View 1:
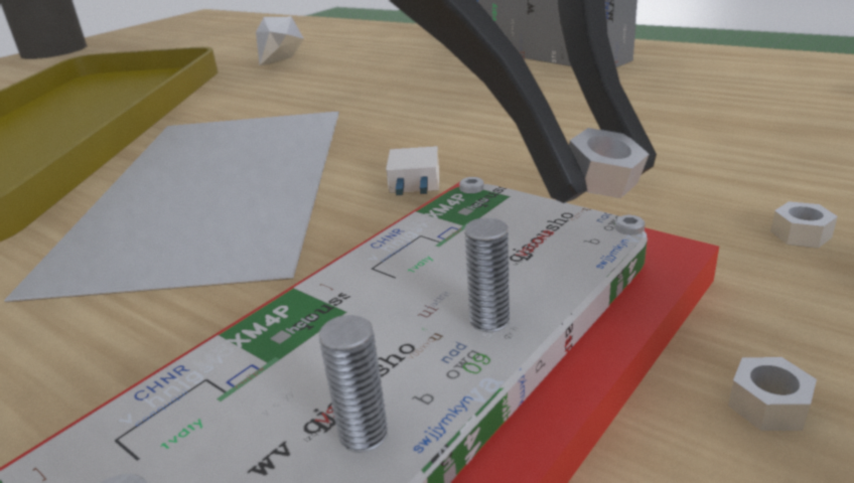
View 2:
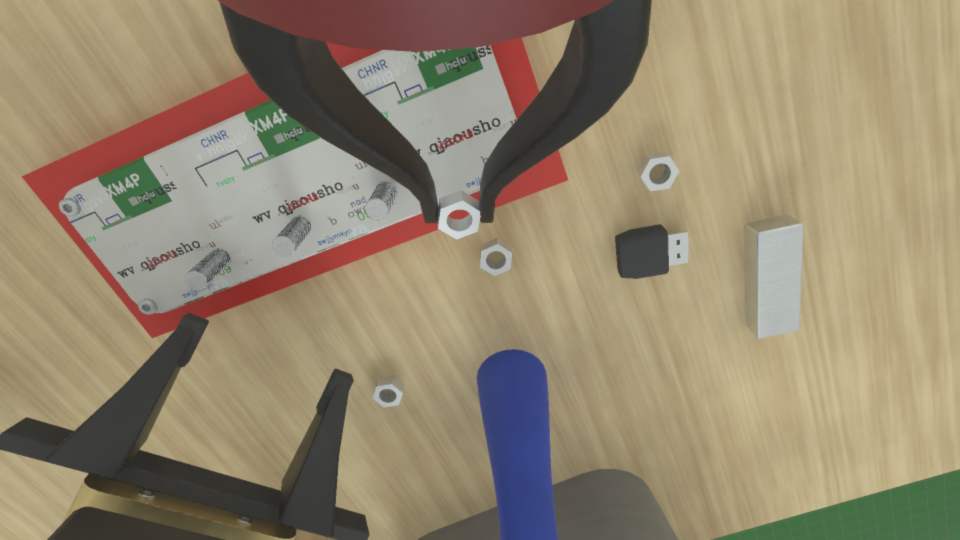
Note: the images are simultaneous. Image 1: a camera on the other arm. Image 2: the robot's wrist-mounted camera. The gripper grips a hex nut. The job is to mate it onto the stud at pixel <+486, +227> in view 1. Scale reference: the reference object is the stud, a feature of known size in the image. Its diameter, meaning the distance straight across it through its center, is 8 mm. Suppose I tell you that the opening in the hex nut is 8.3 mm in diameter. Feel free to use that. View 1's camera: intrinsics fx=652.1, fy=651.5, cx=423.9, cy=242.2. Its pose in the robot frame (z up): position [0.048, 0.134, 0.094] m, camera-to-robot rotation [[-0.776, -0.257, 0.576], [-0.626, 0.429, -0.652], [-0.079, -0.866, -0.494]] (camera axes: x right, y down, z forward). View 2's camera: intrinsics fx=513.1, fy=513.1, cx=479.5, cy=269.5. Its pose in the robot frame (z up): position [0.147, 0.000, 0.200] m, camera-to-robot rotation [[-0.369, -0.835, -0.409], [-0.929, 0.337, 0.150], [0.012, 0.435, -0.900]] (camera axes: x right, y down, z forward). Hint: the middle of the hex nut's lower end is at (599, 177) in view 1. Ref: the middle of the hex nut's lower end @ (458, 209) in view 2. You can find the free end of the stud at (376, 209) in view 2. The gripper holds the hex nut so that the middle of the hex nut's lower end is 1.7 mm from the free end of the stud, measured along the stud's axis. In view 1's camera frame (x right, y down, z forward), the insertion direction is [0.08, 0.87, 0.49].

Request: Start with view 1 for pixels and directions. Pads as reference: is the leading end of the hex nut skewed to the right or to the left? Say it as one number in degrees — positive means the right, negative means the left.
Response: -5
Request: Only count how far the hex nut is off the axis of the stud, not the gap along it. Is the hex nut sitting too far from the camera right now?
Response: Yes
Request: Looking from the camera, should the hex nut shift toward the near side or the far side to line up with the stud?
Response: Near side
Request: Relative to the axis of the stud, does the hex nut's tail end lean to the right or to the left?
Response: right
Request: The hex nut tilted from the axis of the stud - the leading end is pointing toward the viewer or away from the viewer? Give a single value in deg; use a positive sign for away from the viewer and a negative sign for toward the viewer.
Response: 7
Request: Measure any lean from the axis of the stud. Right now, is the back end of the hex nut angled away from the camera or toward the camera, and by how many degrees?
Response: Toward the camera, 7 degrees
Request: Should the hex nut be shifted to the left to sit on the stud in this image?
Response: Yes
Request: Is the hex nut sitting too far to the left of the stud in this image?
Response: No
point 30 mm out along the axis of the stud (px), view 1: (479, 57)
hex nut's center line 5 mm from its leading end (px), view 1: (606, 155)
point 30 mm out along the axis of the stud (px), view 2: (358, 245)
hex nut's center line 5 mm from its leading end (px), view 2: (459, 217)
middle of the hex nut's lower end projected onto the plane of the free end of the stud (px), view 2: (458, 207)
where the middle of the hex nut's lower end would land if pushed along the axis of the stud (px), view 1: (598, 185)
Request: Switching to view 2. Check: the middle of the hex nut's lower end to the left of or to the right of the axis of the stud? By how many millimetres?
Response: right, 25.2 mm
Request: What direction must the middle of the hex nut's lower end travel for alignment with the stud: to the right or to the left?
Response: left
